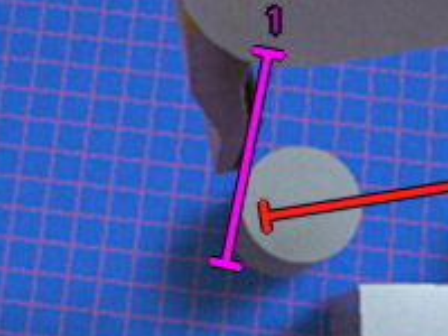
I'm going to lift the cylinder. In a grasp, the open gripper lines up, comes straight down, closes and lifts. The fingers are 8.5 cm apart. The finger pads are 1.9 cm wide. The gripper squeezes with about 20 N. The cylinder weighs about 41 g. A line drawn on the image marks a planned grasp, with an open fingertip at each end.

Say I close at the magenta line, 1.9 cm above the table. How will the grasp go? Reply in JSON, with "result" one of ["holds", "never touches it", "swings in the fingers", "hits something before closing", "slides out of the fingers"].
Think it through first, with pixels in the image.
Open fingertips: [225, 264] and [268, 53]
Way in: clear.
The fingers overlap it by 1.4 cm from their tips.
They meet a corner or a slope.
That's too steep for friction to hold.
Answer: {"result": "slides out of the fingers"}
